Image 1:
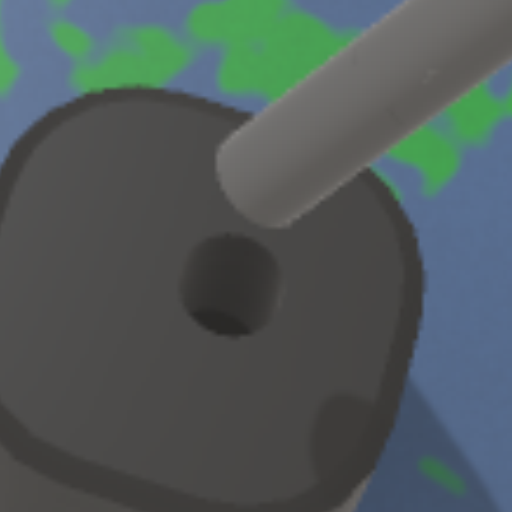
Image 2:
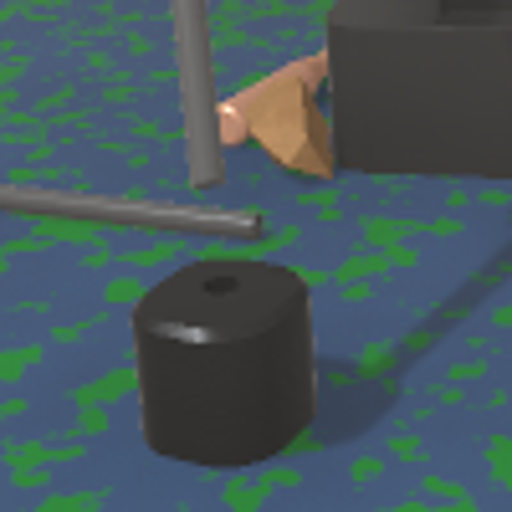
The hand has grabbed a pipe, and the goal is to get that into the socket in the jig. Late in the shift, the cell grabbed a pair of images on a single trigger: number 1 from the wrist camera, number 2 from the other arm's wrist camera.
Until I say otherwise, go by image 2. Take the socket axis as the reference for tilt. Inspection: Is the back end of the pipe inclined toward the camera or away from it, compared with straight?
The back end is inclined 34° away from the camera.
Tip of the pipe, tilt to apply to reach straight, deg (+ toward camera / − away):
-34°
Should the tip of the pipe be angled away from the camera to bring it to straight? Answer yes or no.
yes
